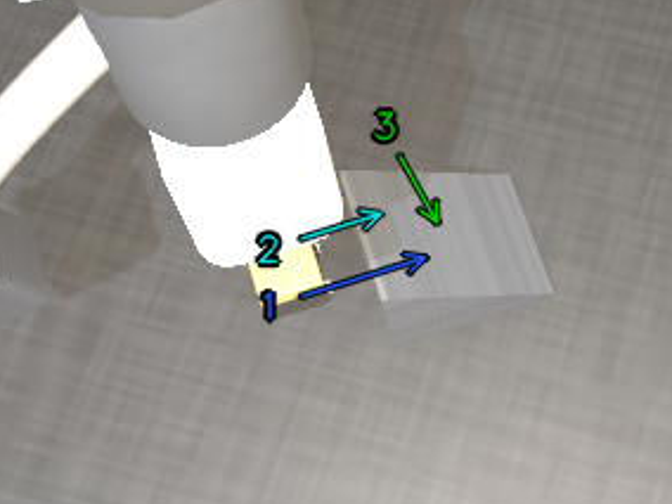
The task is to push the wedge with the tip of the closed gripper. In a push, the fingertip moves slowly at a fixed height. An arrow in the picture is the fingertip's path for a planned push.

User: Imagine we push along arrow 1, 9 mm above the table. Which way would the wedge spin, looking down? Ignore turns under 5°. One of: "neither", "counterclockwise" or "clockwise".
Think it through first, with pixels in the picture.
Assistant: The push goes from [301, 296] to [424, 257].
In the picture, it goes mostly right.
The center of mass is at [426, 251]. Projected to the push's height, it's at [427, 258].
The push's line passes through the center of mass.
Pushing right, through the center of mass, slides it with almost no turn.
Answer: neither
